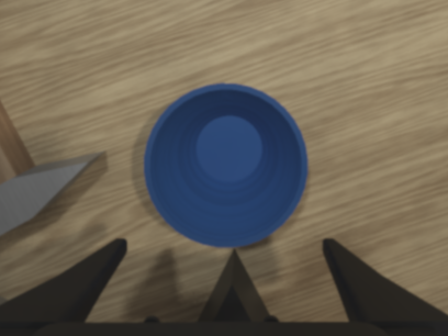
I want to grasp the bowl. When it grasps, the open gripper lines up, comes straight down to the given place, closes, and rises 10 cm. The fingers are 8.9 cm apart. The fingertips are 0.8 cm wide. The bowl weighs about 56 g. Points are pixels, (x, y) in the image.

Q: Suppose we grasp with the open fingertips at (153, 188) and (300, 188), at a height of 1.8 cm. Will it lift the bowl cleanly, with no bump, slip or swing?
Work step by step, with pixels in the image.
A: Way in: clear.
The fingers overlap it by 2.1 cm from their tips.
Width at the pads: 8.0 cm
Once gripped, the pads press on it about 20° from head-on.
Weight: about 56 g
Center of mass: (228, 154), 2.0 cm horizontally from the middle of where it's gripped
The pads can hold that.
Answer: Yes.
